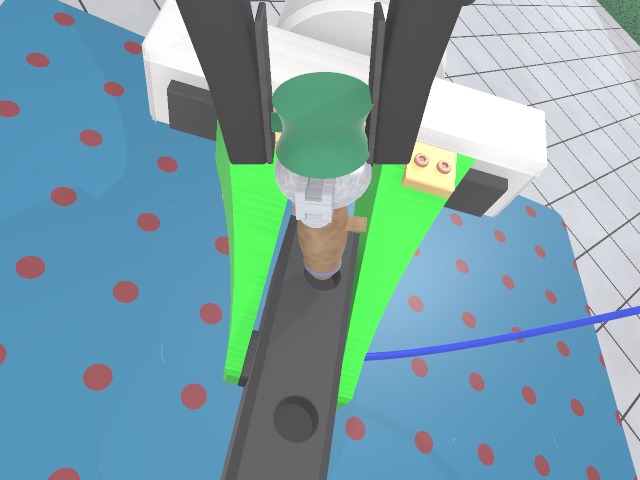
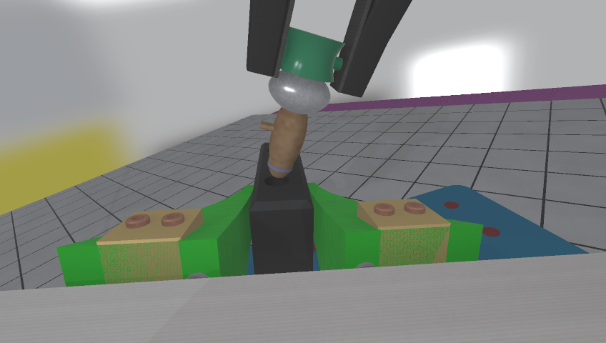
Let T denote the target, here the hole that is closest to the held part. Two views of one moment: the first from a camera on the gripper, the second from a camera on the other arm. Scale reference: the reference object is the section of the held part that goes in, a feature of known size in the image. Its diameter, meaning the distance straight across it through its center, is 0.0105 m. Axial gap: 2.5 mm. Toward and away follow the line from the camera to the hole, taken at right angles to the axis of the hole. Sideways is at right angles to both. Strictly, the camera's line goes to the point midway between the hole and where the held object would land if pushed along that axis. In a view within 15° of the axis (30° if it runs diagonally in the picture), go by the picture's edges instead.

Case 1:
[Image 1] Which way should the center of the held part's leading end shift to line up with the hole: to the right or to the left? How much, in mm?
Right, 0.2 mm
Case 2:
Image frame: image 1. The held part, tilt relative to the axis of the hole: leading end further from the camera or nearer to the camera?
Nearer
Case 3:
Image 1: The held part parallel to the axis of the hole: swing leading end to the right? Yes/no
No
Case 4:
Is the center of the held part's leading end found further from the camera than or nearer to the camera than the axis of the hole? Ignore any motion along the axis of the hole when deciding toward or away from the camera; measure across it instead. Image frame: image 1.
Nearer
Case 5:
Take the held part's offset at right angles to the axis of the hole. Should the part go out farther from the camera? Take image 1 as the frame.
Yes
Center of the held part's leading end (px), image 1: [322, 271]
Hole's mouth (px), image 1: [322, 273]
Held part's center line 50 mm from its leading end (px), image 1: [323, 118]
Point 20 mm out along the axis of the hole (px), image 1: [340, 234]
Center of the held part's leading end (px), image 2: [277, 174]
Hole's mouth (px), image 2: [277, 180]
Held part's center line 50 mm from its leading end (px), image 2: [310, 49]
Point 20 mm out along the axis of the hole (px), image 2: [275, 134]
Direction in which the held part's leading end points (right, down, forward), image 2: [-0.26, 0.86, 0.45]
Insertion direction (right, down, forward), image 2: [0.00, 0.93, 0.36]
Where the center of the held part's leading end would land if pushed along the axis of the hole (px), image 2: [278, 179]
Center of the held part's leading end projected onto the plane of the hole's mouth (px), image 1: [320, 276]
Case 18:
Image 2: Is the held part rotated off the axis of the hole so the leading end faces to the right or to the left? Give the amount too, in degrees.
Left, 15 degrees
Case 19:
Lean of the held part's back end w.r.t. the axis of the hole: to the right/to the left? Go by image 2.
Right
